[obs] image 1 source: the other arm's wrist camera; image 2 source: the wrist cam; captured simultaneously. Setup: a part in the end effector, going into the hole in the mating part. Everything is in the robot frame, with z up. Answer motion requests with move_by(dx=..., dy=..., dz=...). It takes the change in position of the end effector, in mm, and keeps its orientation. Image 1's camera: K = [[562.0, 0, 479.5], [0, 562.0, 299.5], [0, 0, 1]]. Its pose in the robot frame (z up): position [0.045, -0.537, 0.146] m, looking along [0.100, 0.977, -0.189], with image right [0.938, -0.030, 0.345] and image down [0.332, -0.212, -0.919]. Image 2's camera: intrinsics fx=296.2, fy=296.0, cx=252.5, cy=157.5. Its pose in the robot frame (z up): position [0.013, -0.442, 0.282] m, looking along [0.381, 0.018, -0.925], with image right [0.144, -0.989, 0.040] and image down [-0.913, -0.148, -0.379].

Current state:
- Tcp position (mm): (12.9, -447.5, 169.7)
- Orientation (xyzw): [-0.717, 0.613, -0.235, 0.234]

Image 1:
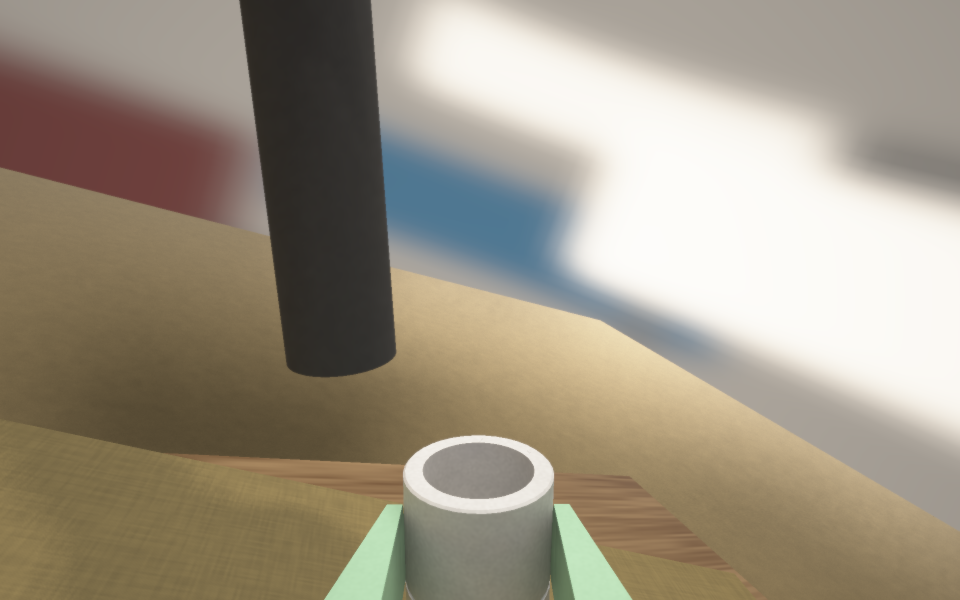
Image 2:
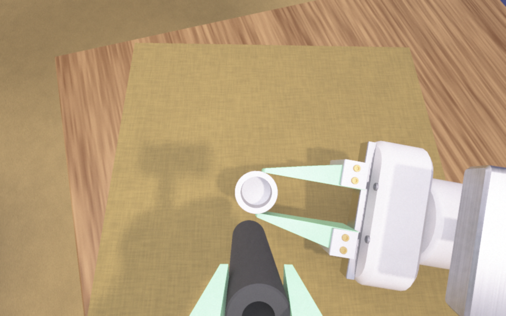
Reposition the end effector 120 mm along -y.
move_by(dx=0.0, dy=-120.0, dz=0.0)
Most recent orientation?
[-0.717, 0.613, -0.235, 0.234]
